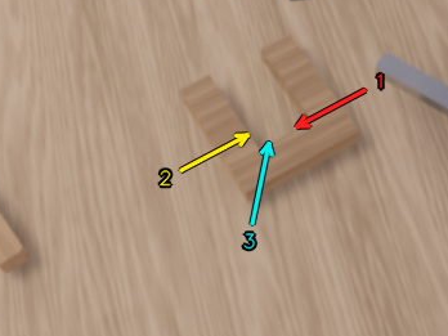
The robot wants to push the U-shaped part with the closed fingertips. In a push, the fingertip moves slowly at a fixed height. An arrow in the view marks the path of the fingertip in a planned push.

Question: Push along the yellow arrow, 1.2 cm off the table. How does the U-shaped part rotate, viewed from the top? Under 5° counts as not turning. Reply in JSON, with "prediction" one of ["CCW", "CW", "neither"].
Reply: {"prediction": "neither"}
